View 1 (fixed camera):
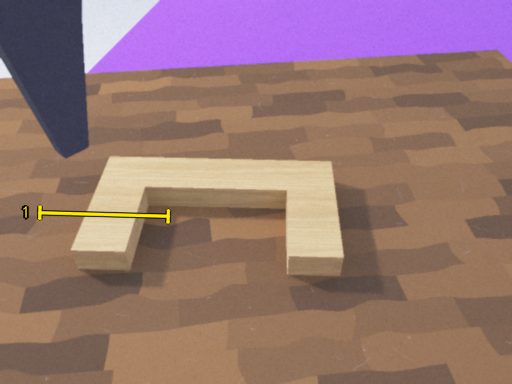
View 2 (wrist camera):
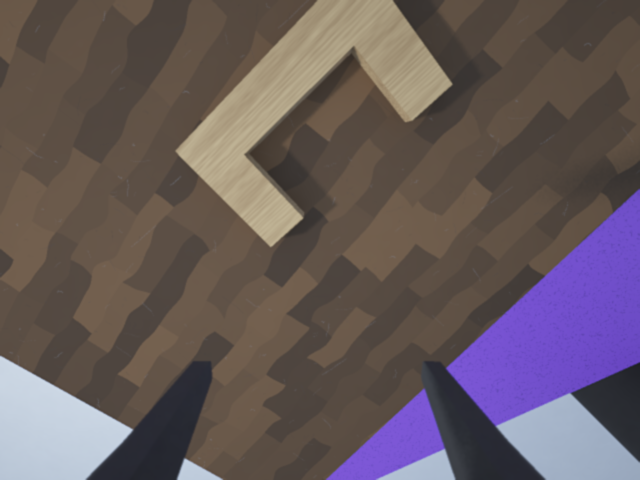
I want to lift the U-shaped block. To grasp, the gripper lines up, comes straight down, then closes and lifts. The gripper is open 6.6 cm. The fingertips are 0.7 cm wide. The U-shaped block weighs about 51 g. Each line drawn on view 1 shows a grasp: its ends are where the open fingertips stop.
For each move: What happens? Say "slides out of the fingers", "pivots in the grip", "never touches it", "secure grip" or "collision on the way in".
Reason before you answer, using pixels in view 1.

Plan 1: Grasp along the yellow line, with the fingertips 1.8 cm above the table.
Open fingertips: [39, 212] and [168, 216]
Way in: clear.
Between the pads: nothing. They close 0.4 cm short of it.
Answer: never touches it
